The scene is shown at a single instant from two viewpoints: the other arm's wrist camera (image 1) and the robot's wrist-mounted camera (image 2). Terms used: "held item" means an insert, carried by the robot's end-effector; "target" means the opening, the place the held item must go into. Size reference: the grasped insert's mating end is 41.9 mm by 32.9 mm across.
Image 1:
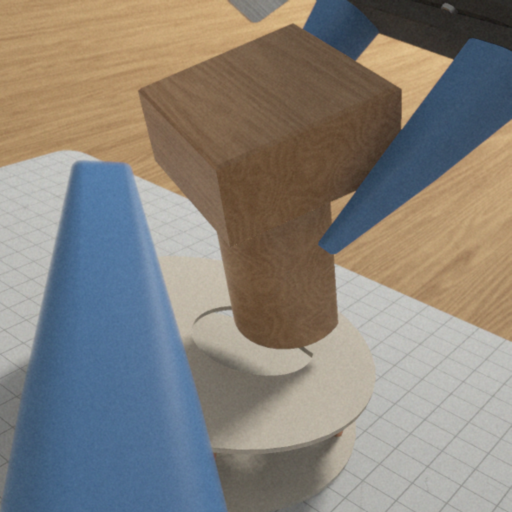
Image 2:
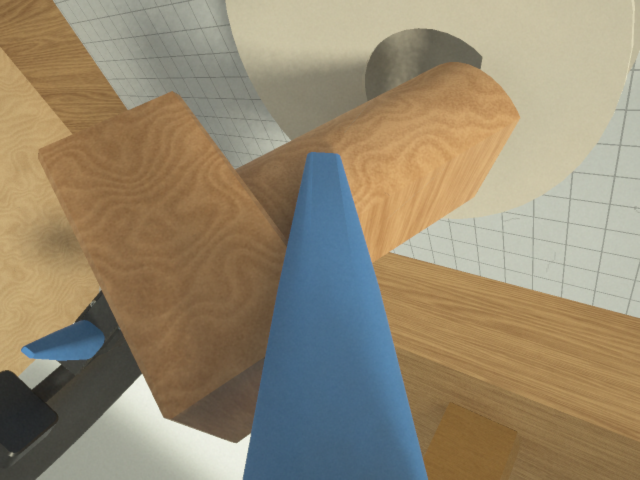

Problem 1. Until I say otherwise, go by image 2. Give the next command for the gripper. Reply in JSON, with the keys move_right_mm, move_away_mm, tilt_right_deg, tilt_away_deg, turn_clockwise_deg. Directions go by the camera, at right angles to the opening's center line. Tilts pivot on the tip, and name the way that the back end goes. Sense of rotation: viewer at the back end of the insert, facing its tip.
{"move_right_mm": -14.6, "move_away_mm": 6.4, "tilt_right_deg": 21, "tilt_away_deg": -9, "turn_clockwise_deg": -13}
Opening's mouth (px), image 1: (252, 338)
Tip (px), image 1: (287, 309)
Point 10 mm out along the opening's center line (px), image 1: (256, 316)
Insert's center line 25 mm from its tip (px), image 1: (281, 262)
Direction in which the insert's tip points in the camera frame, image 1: [0.26, 0.69, 0.67]
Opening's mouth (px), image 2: (427, 104)
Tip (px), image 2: (464, 135)
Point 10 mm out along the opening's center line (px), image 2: (412, 122)
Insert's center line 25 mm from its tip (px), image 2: (397, 174)
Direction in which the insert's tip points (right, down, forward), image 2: [0.82, -0.50, 0.28]
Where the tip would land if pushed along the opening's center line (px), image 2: (476, 117)
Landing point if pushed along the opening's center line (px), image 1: (282, 328)
